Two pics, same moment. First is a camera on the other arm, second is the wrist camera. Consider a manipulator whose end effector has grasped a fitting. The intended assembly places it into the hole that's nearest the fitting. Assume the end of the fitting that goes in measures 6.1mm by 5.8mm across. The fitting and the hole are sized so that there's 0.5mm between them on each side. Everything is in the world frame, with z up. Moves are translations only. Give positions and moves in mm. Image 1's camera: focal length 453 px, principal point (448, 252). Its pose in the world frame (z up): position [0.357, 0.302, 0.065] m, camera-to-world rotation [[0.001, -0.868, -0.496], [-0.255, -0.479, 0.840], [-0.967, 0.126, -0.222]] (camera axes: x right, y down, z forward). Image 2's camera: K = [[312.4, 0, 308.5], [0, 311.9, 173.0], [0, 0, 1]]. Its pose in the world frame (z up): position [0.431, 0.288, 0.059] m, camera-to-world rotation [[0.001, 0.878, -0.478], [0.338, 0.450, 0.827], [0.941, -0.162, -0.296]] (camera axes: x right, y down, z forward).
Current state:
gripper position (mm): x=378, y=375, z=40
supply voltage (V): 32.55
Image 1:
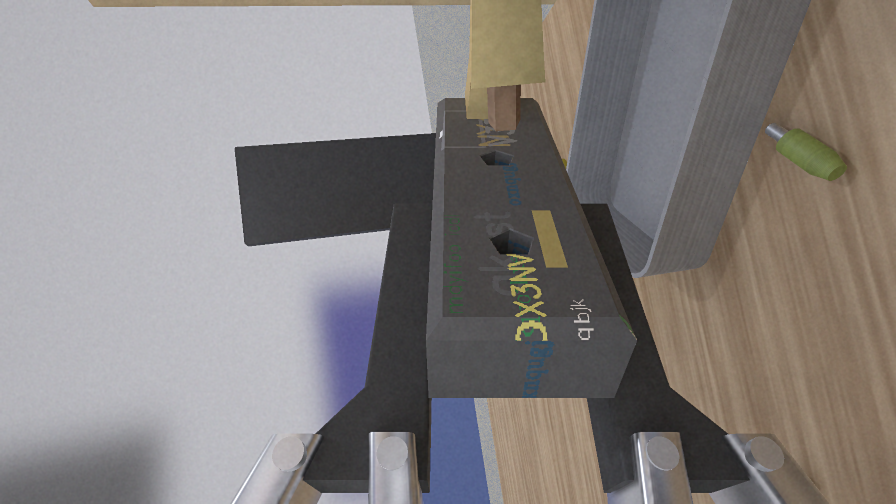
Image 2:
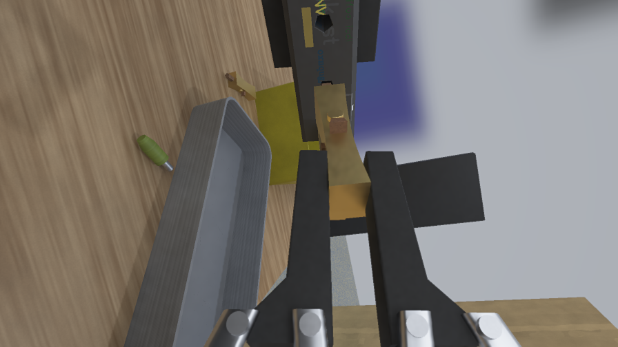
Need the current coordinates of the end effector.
x=378, y=375, z=40
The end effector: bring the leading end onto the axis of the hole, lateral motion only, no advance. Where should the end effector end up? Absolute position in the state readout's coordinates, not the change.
x=379, y=382, z=38
